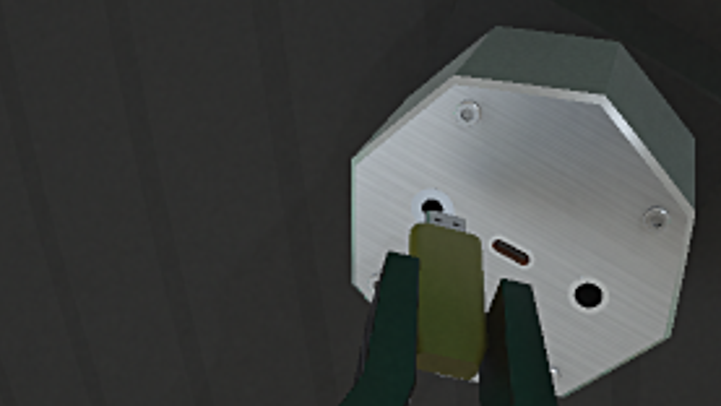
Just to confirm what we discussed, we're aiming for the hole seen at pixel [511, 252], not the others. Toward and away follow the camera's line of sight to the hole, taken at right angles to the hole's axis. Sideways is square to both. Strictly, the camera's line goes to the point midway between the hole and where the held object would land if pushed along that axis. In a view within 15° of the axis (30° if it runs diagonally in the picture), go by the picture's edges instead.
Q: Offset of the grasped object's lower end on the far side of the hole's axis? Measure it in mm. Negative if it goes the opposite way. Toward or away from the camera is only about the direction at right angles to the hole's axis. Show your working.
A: Leading end at (445, 218), hole at (511, 252)
Gap along the axis ≈ 11.2 mm
Pushed straight in, it lands at (458, 195)
Its miss has a component of 28.0 px nearer to the camera
Scale that way ≈ 4.24 px/mm
Offset = 28.0 / 4.24 = 6.6 mm
=> -6.6
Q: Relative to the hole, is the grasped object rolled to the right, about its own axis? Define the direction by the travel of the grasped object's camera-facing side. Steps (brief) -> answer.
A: Across its leading end, its midline runs from (425, 213) to (465, 223)
Matched to the hole, that would run from (426, 211) to (464, 225)
So it's rolled about 8° to the left
=> No
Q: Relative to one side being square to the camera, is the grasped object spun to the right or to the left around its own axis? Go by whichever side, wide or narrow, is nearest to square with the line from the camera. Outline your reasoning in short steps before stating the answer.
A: Across its leading end, its midline runs from (425, 213) to (465, 223)
Square to the camera, that would run from (424, 218) to (466, 218)
So it's rolled about 17° to the right
=> Right
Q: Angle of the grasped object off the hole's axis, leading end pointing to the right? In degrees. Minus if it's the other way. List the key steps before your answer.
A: Leading end at (445, 218)
30 mm back along its center line: (446, 313)
If it were straight, that would be at (402, 292)
The difference has a component of 47.8 px to the right
At about 5.92 px/mm, that's 47.8 / 5.92 = 8.1 mm
Its back end leans asin(8.1 / 30) = 16° that way, so its leading end points to the left
=> -16
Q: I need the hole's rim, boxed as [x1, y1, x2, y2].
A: [492, 239, 530, 265]
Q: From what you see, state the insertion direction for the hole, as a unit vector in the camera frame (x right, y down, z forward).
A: [0.25, -0.50, 0.83]
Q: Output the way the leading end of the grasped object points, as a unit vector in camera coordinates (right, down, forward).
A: [0.01, -0.62, 0.79]
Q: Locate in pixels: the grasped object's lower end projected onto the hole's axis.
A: (501, 277)
